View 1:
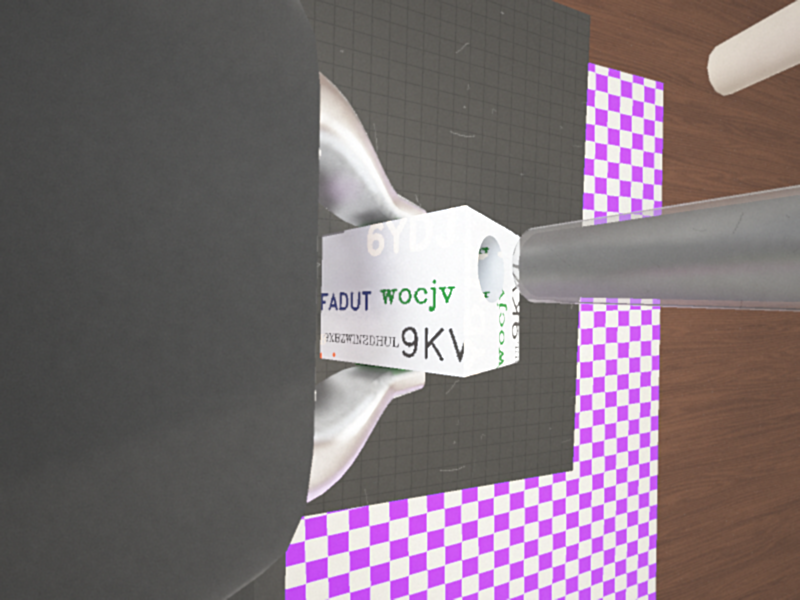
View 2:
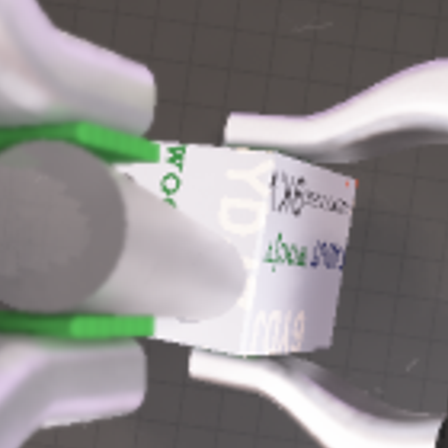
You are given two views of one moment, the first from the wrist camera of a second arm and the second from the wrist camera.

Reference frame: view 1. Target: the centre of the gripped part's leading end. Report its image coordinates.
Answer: [532, 265]
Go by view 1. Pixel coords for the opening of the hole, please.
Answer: [491, 269]
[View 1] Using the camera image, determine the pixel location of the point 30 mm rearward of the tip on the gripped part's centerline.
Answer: [735, 252]
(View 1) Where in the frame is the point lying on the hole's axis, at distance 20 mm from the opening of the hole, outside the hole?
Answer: [584, 262]
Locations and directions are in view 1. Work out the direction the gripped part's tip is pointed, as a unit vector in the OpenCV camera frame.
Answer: [-0.58, -0.05, 0.82]
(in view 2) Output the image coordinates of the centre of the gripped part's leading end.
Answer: [202, 276]
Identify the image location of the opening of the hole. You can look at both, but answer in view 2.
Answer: [189, 277]
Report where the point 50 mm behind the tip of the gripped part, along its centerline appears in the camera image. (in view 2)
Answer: [148, 259]
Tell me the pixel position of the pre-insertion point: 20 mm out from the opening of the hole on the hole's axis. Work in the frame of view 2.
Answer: [139, 274]
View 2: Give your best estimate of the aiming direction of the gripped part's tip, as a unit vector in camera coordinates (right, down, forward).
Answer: [0.27, 0.03, 0.96]
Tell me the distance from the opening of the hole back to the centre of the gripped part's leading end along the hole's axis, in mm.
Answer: 11.9 mm
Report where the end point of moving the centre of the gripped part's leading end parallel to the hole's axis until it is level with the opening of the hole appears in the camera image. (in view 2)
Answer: [230, 278]
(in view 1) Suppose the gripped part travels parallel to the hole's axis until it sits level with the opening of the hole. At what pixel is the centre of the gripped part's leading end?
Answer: [477, 269]
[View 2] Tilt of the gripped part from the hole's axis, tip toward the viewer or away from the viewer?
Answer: Away
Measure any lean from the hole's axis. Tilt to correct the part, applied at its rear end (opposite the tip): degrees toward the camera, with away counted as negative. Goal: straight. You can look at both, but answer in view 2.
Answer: -17°
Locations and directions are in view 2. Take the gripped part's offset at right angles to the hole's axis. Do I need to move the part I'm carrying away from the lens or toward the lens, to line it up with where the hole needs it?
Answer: I need to move it away from the lens.
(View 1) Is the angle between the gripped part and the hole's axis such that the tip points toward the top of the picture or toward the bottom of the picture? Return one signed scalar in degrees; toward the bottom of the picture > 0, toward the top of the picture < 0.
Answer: -1
